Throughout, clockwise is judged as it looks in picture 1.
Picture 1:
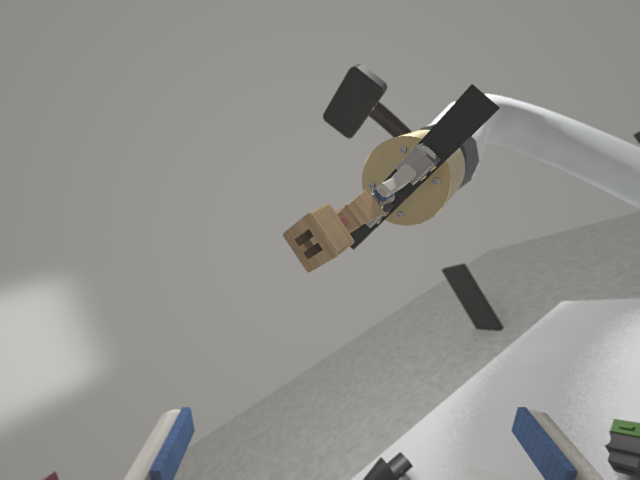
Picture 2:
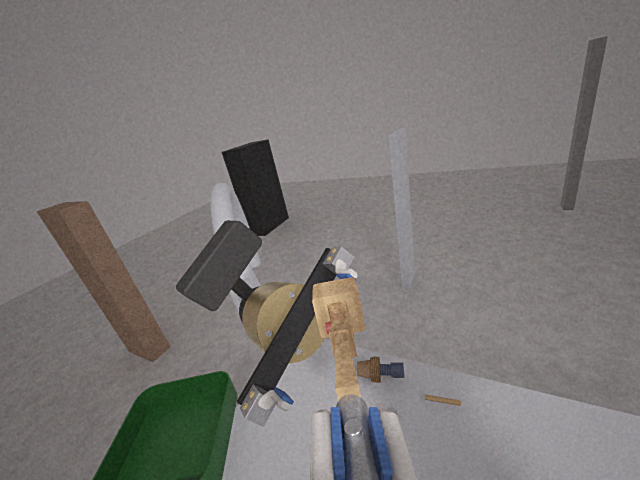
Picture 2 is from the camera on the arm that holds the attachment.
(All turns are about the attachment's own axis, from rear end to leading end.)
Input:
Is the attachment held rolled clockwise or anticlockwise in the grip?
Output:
clockwise
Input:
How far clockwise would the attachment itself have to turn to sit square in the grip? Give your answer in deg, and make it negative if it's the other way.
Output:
-12
